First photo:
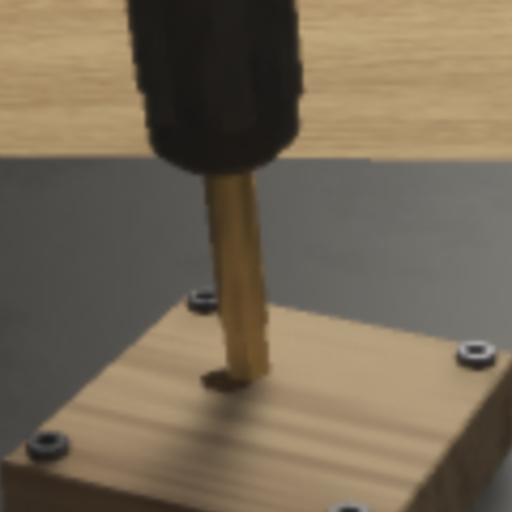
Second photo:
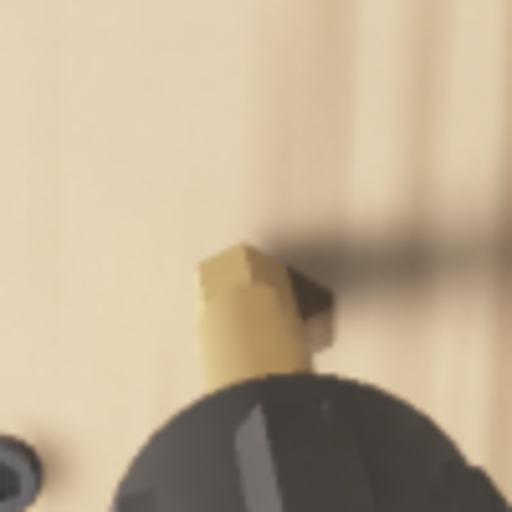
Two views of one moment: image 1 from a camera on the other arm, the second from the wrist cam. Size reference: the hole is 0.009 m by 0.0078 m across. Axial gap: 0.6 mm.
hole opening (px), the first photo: (225, 380)
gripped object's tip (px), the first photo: (249, 370)
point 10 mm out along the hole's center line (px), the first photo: (223, 326)
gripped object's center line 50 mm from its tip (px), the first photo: (221, 105)
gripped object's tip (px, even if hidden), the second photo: (239, 286)
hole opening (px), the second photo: (285, 317)
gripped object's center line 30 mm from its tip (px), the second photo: (274, 445)
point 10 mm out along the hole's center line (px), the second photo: (279, 365)
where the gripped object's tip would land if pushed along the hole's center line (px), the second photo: (240, 284)
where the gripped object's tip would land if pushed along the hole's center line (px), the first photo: (249, 373)

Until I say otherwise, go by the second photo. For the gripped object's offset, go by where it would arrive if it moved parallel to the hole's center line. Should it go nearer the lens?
No

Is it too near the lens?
Yes

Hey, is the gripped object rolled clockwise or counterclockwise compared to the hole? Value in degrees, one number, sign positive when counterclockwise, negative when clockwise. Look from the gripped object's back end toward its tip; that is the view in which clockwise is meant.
-1

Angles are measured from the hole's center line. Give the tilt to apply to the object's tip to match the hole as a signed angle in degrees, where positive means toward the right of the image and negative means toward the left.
+8°

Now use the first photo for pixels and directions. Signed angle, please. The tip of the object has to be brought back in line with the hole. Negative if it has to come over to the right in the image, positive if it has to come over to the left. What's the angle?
4°

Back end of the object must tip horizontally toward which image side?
Right

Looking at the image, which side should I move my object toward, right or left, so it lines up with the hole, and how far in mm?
Left, 4 mm

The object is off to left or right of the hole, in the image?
Right
